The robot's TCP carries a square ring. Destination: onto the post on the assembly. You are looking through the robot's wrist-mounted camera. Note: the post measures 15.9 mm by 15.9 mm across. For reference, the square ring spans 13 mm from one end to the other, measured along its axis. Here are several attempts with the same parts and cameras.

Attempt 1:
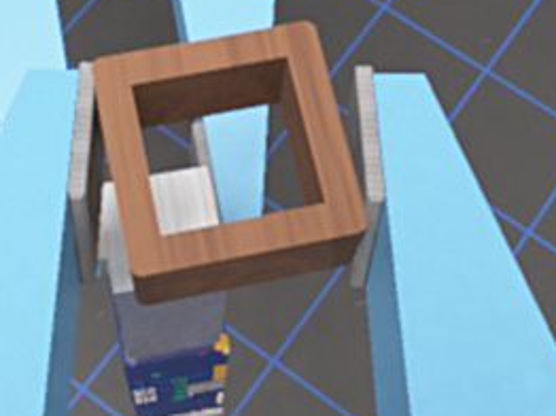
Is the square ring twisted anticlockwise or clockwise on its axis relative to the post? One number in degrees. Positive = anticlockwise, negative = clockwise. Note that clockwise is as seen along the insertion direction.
1.3
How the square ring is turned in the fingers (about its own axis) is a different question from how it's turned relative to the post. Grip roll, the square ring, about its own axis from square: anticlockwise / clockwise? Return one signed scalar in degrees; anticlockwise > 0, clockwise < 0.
12.4
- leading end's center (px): (223, 183)
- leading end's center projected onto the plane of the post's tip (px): (219, 250)

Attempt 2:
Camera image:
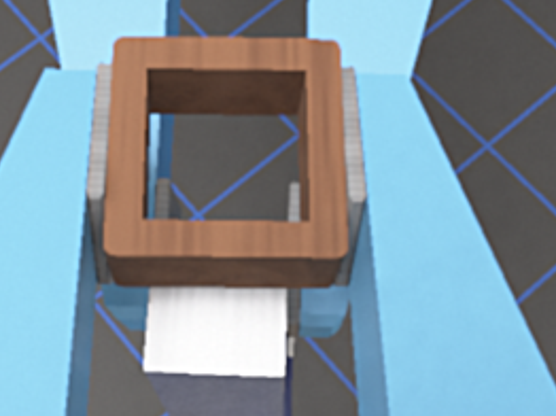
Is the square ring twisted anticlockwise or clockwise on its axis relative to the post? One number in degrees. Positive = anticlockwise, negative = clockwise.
2.6
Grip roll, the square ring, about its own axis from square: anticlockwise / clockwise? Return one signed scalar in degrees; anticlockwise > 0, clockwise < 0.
0.0
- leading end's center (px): (224, 183)
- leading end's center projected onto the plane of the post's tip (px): (225, 197)

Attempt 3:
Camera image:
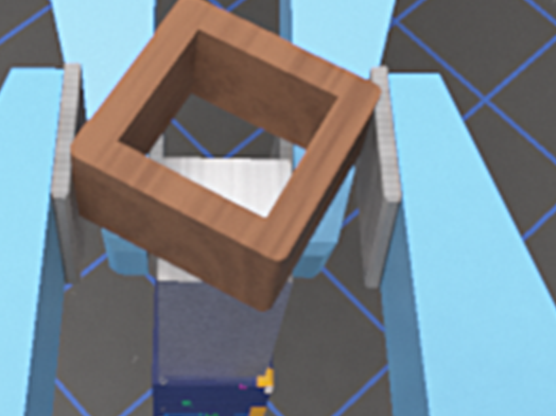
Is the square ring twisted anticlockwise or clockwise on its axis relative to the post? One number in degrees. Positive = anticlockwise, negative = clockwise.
-28.7
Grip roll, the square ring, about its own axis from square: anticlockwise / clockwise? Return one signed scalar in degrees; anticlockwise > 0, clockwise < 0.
-28.4
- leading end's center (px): (220, 179)
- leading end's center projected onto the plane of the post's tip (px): (217, 204)

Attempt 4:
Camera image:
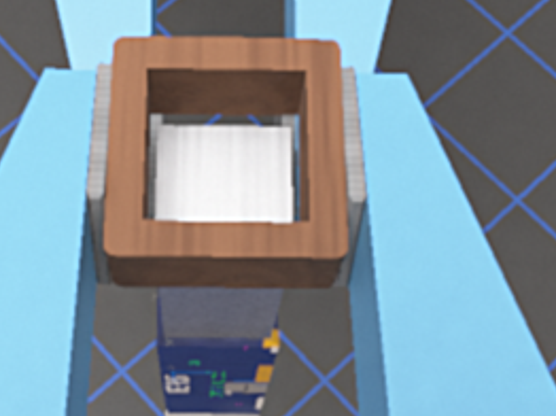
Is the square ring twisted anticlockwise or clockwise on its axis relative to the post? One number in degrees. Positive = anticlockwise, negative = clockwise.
0.0
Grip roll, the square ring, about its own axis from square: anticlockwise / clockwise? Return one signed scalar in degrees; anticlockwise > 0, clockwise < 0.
0.0
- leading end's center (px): (224, 183)
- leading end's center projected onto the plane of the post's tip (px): (223, 188)

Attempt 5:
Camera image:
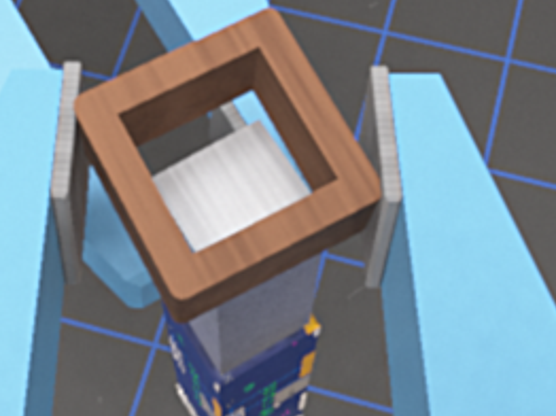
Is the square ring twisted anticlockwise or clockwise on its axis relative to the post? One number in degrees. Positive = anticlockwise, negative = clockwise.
-2.6
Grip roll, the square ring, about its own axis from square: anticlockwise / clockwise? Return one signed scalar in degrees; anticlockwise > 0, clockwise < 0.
28.6
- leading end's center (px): (223, 184)
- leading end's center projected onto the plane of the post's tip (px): (223, 206)

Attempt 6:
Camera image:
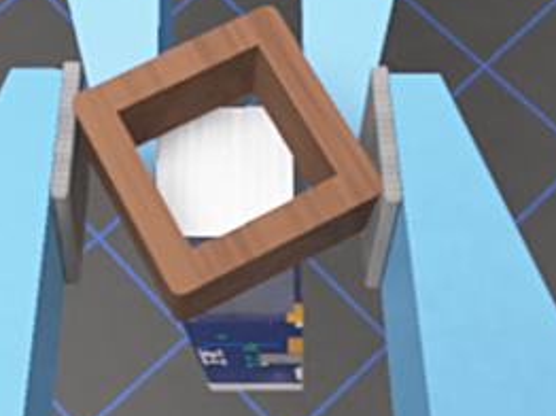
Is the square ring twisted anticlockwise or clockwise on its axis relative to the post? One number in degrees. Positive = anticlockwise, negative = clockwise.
28.6
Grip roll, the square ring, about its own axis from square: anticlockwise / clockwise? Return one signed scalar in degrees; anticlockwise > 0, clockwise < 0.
28.6
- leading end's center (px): (223, 183)
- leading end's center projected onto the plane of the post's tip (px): (224, 187)

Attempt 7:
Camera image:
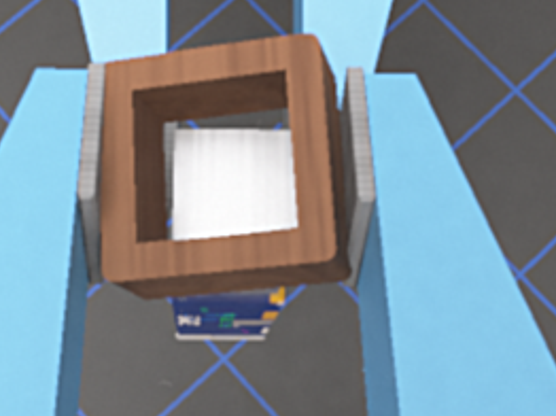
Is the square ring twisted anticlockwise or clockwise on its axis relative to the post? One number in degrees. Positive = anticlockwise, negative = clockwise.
3.6
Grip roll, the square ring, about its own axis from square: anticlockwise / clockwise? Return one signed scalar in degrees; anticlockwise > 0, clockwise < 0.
3.3
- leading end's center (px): (238, 185)
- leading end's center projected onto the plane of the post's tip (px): (234, 206)

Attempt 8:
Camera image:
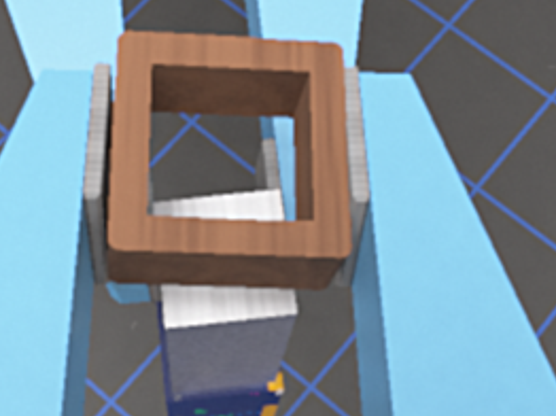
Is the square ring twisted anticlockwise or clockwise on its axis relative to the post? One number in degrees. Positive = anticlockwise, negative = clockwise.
-6.9
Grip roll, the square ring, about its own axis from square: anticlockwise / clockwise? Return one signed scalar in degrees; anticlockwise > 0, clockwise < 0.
0.0
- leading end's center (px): (219, 183)
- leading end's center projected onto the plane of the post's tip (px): (218, 211)
